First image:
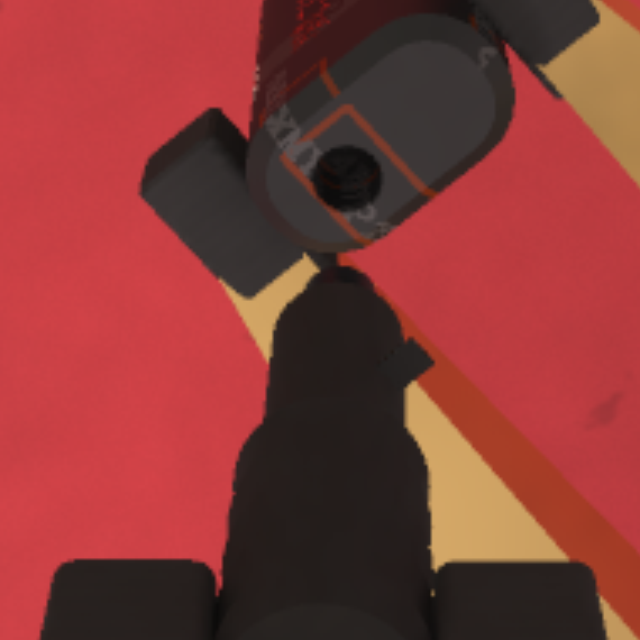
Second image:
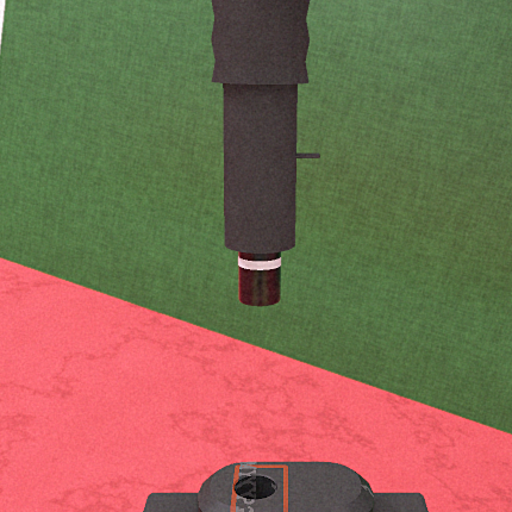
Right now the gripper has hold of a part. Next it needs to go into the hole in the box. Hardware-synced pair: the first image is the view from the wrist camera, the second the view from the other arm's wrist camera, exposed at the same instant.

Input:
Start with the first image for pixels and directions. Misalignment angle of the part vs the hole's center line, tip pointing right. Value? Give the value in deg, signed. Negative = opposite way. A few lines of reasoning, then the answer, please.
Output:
Tip at (340,299)
30 mm back along its center line: (331,481)
If it were straight, that would be at (341,498)
The difference has a component of 9.4 px left
At about 14.98 px/mm, that's 9.4 / 14.98 = 0.6 mm
Its back end leans asin(0.6 / 30) = 1° that way, so its tip points right
=> 1
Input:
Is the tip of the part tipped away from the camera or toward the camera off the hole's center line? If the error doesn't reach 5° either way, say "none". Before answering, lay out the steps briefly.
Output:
Tip at (340,299)
30 mm back along its center line: (331,481)
If it were straight, that would be at (341,498)
The difference has a component of 17.0 px toward the camera
At about 13.34 px/mm, that's 17.0 / 13.34 = 1.3 mm
Its back end leans asin(1.3 / 30) = 2° that way, so its tip points away from the camera
=> none
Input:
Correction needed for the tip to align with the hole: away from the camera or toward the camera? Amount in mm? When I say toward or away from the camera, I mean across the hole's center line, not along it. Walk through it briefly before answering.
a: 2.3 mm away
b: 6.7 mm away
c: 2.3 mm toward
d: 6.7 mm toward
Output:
The first image: tip at (340,299), hole at (347,179)
The second image: tip at (259,300), hole at (255,486)
Let g be the gap along the axis, d the offset away from the first image's camera, and s the offset to the right in the first image
s ≈ -0.7 mm
In the first image it looks 9.5 mm out along the axis: 0.39 g + 0.92 d = 9.5
In the second image it looks 25.9 mm out along the axis: 0.83 g - 0.41 d - 0.37 s = 25.9
Solving: g = 29.8 mm, d = -2.3 mm
=> a
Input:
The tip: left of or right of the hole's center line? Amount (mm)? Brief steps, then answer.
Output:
Tip at (340,299), hole at (347,179)
Gap along the axis ≈ 29.7 mm
Pushed straight in, it lands at (339,157)
Its miss has a component of 7.9 px left
Scale that way ≈ 10.81 px/mm
Offset = 7.9 / 10.81 = 0.7 mm
=> left, 0.7 mm
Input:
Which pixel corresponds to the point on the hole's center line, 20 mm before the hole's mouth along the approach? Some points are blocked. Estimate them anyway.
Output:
(348,272)
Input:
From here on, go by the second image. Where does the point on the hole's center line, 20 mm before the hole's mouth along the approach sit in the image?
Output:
(253,367)
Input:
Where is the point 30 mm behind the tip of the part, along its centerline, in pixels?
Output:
(260,87)
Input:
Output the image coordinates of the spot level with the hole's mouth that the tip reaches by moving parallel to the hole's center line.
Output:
(261,478)
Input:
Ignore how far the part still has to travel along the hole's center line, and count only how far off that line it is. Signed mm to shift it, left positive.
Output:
1.0 mm
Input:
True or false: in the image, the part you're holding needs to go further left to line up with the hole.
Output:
True
